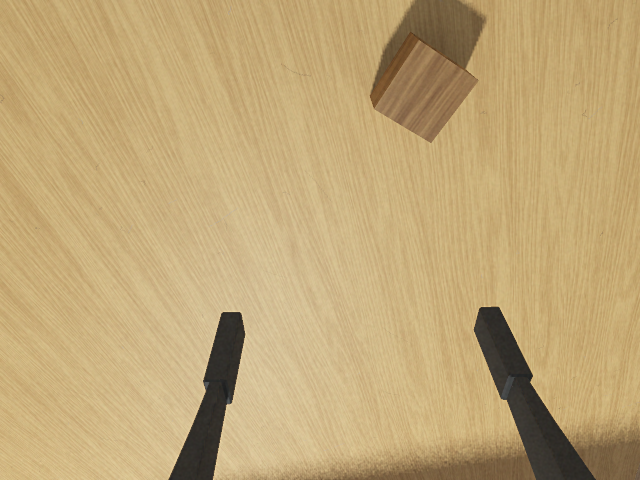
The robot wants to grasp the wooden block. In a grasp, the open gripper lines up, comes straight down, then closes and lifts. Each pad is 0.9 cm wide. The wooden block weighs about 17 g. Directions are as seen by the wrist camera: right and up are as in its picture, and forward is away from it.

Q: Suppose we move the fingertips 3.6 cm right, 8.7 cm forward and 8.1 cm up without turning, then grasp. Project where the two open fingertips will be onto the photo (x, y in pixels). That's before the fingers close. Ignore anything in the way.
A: (338, 142) and (482, 139)

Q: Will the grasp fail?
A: Yes

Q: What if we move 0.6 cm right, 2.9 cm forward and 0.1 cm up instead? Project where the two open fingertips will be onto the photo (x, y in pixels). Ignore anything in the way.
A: (271, 307) and (464, 303)

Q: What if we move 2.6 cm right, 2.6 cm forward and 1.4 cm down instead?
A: (321, 346) and (517, 342)

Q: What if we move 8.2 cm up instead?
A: (243, 80) and (475, 73)

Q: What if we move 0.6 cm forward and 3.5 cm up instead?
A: (247, 221) and (468, 216)

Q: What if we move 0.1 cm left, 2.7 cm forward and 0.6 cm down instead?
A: (254, 324) and (449, 320)

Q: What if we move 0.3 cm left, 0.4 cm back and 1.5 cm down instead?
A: (233, 371) and (472, 367)

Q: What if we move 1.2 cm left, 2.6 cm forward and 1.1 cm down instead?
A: (226, 337) and (421, 333)
